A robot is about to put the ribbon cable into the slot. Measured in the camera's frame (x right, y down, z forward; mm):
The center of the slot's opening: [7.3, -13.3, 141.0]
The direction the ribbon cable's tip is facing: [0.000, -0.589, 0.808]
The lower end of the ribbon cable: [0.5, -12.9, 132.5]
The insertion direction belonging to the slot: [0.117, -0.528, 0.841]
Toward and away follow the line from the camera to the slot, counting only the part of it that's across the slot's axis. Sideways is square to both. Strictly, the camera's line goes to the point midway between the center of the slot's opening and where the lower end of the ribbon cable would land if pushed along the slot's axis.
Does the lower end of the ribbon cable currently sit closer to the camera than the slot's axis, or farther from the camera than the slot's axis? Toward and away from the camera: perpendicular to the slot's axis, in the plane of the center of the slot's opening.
closer

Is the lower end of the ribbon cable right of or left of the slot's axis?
left

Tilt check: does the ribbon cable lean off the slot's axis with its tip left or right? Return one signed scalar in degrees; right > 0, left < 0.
-7
